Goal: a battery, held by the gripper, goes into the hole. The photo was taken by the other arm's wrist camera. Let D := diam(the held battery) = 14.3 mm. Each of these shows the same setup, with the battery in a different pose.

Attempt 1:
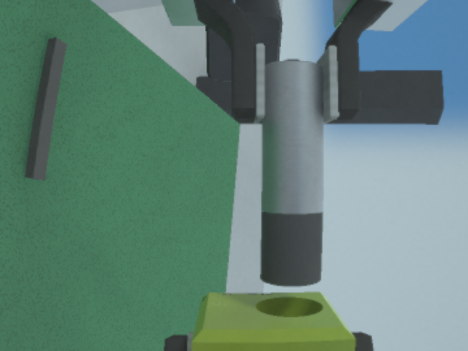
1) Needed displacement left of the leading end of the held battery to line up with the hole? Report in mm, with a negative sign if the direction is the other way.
0

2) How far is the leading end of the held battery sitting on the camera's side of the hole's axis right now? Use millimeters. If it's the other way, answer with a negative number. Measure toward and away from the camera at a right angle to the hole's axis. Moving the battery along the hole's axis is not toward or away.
1

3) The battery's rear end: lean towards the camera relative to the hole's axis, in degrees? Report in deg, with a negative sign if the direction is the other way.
0
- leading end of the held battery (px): (290, 279)
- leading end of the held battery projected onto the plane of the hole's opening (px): (289, 307)

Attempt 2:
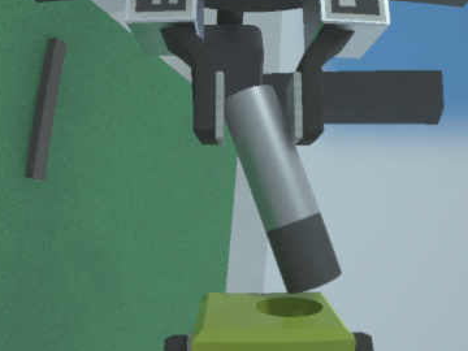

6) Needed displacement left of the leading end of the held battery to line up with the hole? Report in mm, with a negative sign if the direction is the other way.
6

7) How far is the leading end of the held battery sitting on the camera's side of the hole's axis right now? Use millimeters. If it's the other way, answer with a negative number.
-5

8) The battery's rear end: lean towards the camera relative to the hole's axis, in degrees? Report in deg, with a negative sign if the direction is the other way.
-5
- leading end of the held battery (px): (314, 283)
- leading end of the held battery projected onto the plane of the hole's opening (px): (314, 301)

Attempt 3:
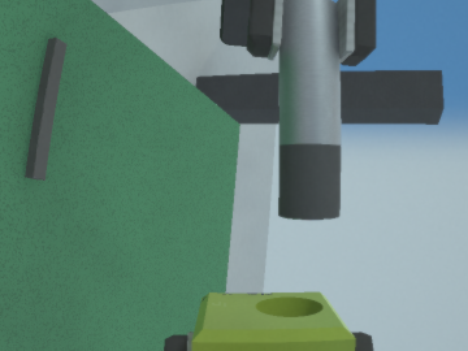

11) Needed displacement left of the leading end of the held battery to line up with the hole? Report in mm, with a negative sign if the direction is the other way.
4

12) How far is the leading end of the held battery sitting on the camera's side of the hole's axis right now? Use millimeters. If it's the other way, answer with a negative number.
1

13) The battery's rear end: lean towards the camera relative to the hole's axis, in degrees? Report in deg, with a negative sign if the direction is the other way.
0
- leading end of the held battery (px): (309, 217)
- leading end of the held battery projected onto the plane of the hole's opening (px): (306, 307)

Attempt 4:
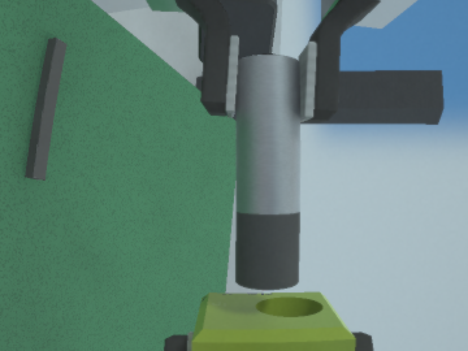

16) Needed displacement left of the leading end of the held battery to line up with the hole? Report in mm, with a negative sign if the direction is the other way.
-5

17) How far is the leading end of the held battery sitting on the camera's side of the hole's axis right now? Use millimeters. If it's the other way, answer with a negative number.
5

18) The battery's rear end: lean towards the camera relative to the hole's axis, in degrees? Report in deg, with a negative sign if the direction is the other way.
0
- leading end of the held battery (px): (266, 282)
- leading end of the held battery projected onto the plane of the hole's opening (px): (266, 312)

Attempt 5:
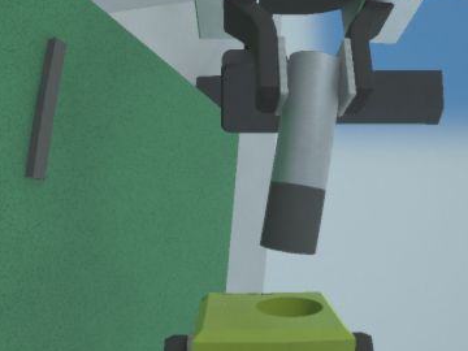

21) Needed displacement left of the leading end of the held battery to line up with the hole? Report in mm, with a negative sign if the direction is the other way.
-1

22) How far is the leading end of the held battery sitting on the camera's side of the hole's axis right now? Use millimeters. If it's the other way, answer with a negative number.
-8

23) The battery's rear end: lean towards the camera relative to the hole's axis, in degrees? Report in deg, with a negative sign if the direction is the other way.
-5
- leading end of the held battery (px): (287, 250)
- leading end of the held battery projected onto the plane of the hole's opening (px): (286, 297)

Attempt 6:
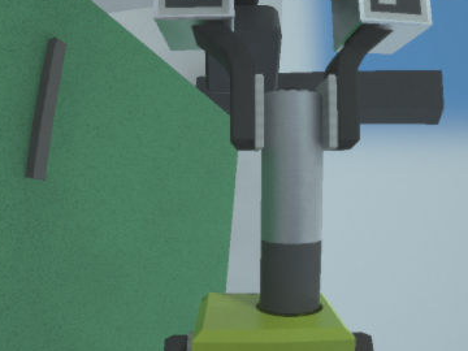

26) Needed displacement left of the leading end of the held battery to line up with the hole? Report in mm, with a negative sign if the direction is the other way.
0

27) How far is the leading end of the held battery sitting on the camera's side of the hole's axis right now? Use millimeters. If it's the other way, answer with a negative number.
0

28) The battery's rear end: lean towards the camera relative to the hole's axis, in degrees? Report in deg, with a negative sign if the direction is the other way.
0
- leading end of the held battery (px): (289, 305)
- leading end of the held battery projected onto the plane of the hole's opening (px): (289, 306)

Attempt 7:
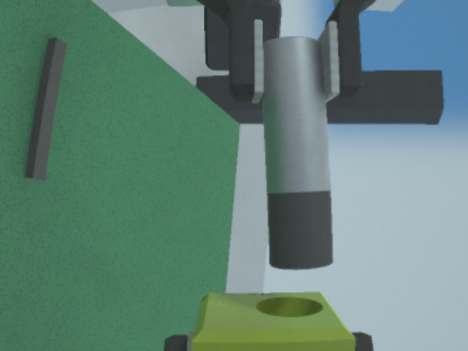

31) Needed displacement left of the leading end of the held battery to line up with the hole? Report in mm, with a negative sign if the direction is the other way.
2

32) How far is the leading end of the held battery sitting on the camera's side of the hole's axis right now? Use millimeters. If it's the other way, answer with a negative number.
5

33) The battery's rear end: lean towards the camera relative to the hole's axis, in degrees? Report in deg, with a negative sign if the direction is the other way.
-2
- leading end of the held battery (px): (301, 264)
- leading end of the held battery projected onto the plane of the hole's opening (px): (299, 312)
